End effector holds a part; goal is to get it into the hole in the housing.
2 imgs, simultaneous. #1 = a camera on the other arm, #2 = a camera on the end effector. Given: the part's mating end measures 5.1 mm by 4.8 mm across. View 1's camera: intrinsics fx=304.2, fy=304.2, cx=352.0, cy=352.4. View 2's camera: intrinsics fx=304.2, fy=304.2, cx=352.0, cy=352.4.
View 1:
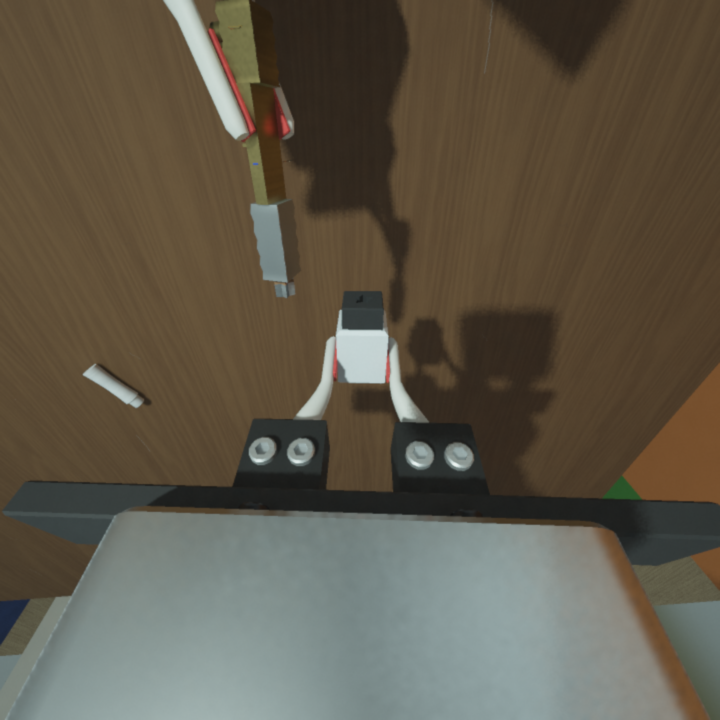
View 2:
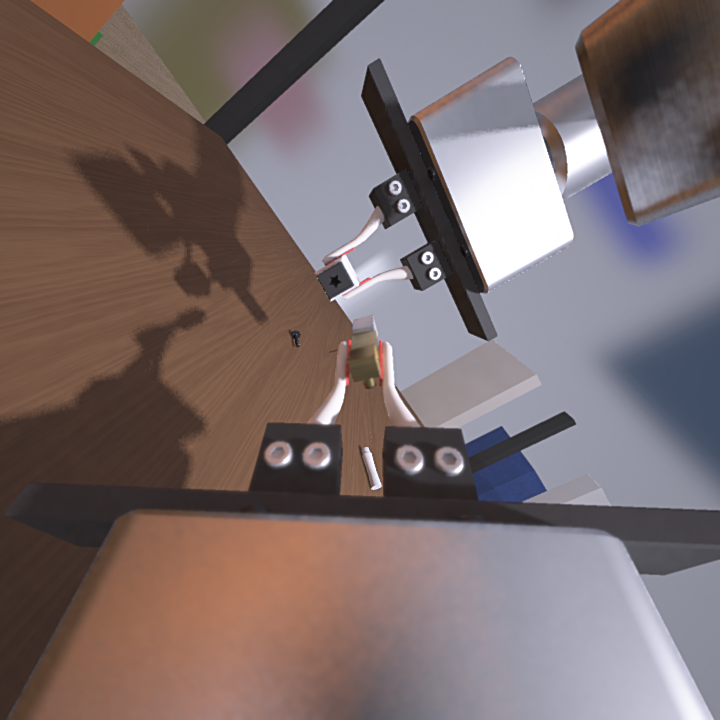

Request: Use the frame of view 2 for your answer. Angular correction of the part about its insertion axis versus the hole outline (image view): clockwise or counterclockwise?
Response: counterclockwise
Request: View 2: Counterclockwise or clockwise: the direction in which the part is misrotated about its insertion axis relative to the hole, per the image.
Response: clockwise
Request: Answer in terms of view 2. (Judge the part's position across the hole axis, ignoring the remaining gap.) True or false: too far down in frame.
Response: True
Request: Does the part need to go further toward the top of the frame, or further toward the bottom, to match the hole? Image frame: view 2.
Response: Further toward the top
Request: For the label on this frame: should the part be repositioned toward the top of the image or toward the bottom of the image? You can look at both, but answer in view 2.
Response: Top
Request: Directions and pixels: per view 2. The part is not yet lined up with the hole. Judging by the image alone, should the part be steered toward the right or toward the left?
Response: Toward the left
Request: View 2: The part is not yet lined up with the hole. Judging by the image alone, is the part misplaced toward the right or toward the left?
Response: Toward the right
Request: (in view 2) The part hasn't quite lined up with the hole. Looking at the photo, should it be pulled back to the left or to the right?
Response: It should be pulled back to the left.
